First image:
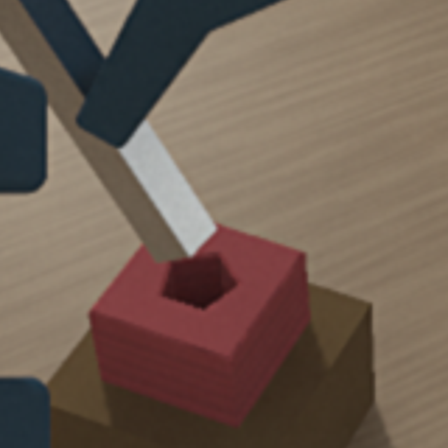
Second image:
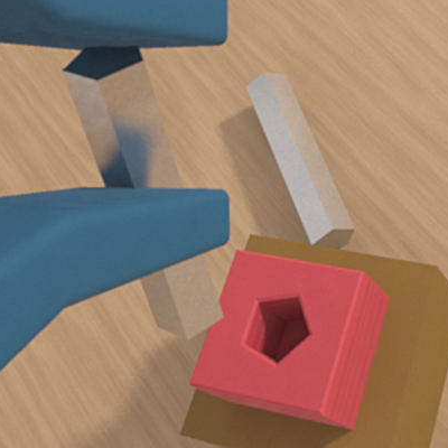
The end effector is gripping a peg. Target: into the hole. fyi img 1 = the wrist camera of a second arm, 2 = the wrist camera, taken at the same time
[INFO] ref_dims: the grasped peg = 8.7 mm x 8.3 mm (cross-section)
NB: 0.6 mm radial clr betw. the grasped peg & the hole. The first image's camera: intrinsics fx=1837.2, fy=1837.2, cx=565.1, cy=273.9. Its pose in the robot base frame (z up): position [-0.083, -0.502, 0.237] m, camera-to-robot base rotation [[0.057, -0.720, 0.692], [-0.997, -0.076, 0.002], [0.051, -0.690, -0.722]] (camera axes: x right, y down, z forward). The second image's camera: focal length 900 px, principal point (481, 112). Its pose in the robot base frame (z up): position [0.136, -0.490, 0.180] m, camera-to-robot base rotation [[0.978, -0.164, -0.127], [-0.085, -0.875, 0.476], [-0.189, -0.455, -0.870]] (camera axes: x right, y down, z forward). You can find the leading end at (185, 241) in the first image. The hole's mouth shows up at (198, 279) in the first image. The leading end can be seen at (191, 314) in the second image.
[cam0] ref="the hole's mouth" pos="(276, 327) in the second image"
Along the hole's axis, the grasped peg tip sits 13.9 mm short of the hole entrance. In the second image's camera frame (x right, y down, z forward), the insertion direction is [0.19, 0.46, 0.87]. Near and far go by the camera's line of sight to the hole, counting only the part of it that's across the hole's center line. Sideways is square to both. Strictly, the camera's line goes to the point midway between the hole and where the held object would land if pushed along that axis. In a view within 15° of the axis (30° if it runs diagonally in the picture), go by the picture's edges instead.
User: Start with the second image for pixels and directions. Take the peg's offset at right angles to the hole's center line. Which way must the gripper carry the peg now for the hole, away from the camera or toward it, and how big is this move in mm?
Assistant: Toward the camera, 4.8 mm.
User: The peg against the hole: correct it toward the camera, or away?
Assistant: toward the camera
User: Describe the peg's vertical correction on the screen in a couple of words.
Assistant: Move it up
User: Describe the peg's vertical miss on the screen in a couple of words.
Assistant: Too far down
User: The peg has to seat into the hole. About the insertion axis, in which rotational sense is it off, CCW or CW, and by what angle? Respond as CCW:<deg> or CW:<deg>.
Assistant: CCW:7
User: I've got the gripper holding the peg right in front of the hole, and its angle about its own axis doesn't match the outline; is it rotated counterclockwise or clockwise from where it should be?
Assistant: It's rotated 7° counterclockwise from where it should be.
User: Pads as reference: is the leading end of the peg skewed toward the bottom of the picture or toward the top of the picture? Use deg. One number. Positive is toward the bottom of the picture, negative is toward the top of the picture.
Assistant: +55
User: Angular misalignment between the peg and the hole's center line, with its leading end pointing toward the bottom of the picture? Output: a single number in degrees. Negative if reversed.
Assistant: +28
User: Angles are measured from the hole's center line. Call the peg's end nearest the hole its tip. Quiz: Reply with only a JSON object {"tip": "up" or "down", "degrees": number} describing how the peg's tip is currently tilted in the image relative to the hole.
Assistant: {"tip": "down", "degrees": 28}
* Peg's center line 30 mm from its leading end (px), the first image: (56, 48)
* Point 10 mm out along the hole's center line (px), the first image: (191, 227)
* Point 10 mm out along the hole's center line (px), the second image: (248, 309)
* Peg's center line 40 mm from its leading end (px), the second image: (106, 62)
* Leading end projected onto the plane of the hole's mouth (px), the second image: (235, 338)
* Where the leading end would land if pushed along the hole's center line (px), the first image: (195, 315)
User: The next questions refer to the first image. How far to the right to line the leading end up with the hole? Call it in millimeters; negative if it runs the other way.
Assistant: +1.0
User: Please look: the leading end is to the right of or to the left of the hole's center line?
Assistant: Left
